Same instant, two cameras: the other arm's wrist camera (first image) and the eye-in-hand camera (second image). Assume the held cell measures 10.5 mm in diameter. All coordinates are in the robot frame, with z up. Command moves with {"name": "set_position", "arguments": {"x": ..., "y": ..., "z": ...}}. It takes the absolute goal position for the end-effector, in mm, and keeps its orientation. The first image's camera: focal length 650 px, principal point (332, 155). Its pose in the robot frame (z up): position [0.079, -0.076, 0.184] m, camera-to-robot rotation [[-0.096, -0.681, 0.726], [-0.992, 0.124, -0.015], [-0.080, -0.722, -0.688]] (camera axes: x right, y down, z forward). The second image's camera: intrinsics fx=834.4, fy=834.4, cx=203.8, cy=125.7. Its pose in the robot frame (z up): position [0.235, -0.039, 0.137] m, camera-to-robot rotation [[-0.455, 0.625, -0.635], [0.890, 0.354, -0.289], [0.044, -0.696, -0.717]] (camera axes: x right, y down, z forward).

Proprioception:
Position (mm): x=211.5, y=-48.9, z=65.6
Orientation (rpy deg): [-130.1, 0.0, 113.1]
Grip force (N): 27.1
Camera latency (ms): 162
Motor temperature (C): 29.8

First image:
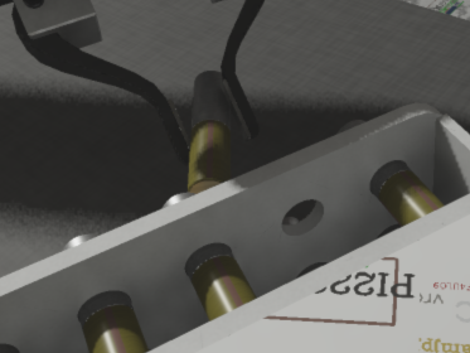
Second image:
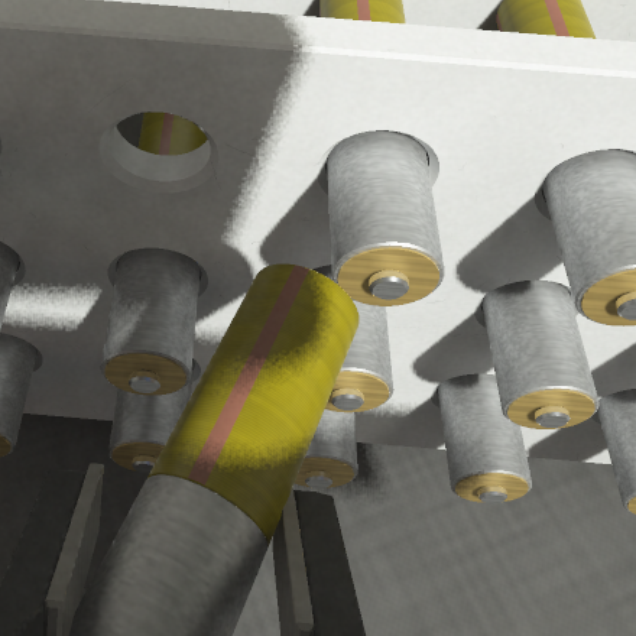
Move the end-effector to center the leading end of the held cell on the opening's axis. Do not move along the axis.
{"name": "set_position", "arguments": {"x": 217.6, "y": -63.3, "z": 66.9}}
